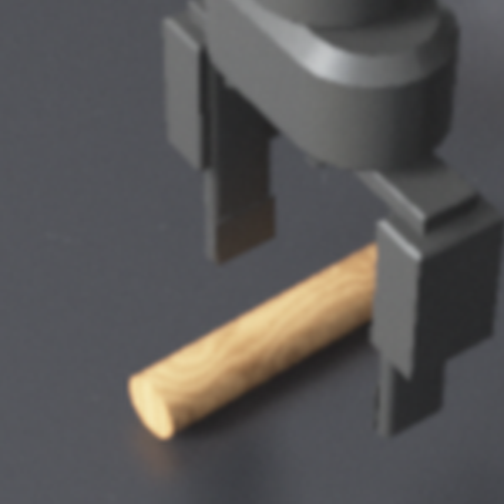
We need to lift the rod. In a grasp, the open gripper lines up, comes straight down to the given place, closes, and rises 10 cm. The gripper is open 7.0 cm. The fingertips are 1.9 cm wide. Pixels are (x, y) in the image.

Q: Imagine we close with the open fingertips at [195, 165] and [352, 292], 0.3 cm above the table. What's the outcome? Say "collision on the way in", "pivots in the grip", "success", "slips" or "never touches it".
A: collision on the way in
